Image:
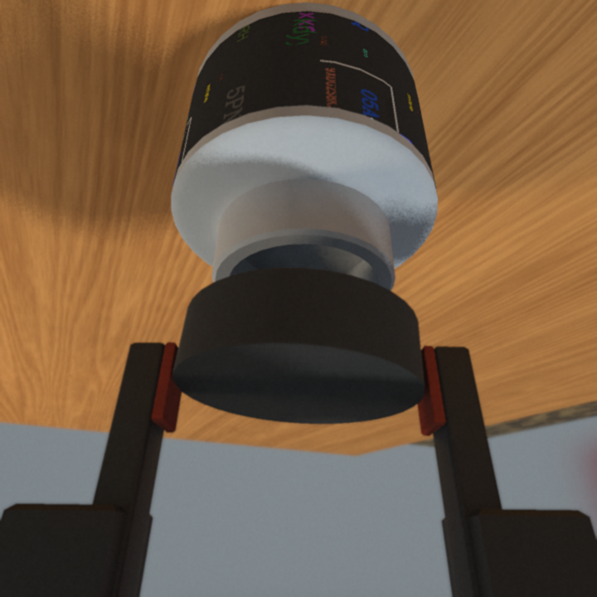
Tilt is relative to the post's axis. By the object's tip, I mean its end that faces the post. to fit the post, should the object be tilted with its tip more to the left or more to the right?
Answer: left

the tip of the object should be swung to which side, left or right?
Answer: left

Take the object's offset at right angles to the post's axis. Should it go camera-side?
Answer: No.

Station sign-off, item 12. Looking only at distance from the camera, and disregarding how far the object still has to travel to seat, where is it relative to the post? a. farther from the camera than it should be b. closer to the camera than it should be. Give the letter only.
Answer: b
